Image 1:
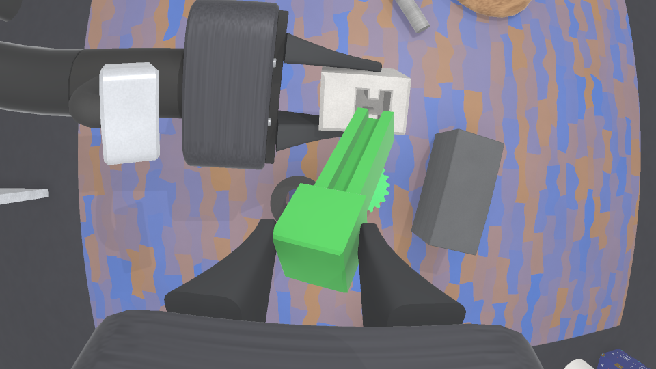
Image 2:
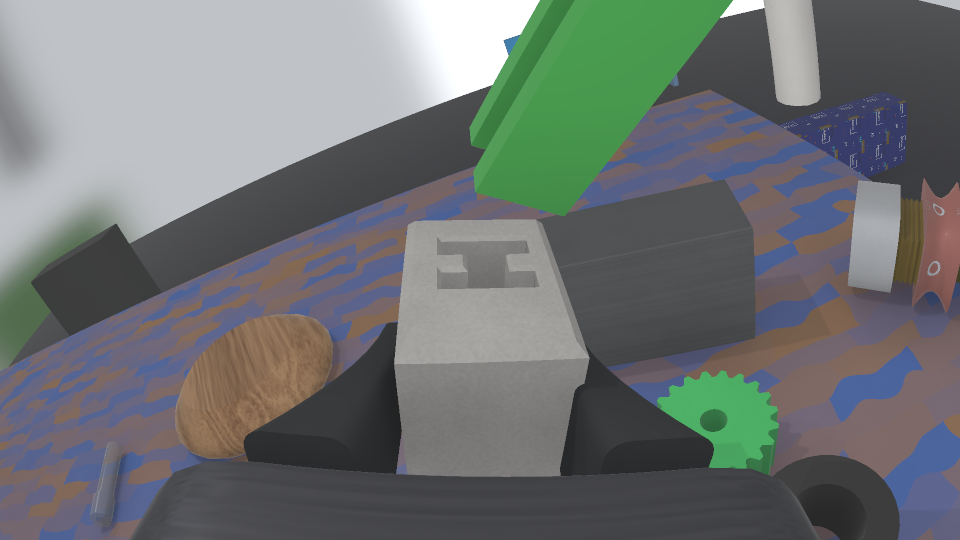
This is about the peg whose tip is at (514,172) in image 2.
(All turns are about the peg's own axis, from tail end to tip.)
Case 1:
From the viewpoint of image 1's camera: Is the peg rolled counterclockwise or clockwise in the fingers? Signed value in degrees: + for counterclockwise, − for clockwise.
9

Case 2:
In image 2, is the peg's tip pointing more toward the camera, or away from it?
Away
